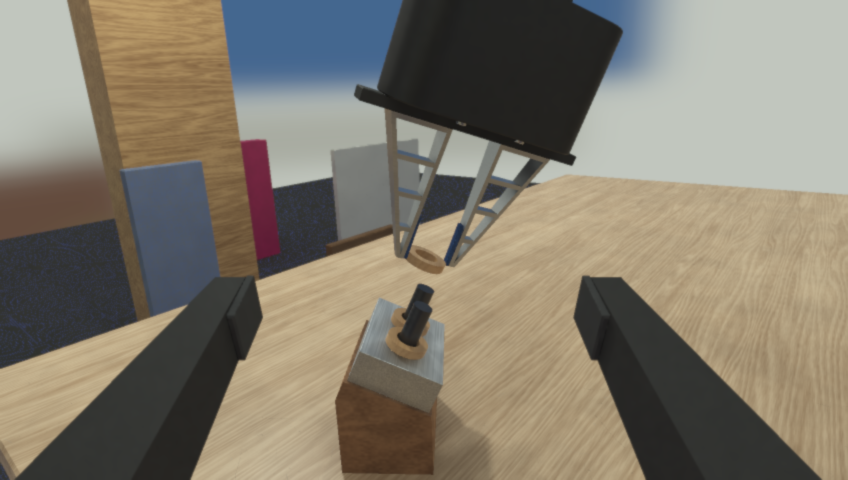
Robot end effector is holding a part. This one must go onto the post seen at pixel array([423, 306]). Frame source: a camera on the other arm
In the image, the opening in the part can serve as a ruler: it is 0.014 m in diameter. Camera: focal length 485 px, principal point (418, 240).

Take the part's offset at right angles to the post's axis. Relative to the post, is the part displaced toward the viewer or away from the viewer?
Away from the viewer
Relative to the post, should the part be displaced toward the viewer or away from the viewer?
Toward the viewer
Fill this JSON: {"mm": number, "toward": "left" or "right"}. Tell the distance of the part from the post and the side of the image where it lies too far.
{"mm": 10.4, "toward": "left"}
